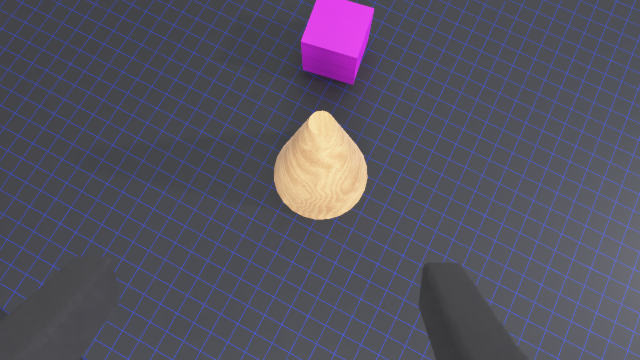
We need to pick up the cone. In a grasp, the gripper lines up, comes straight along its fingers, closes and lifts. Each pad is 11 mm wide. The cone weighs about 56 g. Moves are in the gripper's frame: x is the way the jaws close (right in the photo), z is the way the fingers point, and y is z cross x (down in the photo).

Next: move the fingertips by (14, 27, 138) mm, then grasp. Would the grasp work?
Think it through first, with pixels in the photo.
Open fingertips: (270, 171) and (388, 173)
Their height above the table: 48 mm
Way in: clear.
The fingers overlap it by 9 mm from their tips.
They meet a corner or a slope.
That's too steep for friction to hold.
Answer: No

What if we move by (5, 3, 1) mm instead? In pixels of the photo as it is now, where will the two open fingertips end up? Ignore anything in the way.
(145, 291) and (440, 296)
